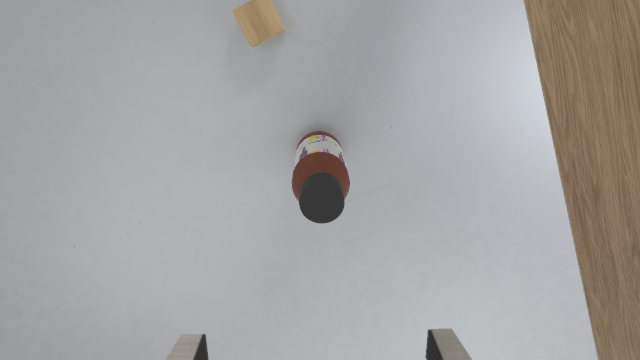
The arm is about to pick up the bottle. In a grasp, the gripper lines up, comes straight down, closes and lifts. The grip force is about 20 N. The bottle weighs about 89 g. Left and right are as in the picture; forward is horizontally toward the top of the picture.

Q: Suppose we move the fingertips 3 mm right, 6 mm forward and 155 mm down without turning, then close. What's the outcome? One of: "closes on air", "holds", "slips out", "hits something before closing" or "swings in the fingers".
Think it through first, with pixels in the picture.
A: Open fingertips: [268, 169] and [368, 167]
Their height above the table: 97 mm
Way in: clear.
The fingers overlap it by 18 mm from their tips.
They meet a corner or a slope.
That's too steep for friction to hold.
Answer: slips out
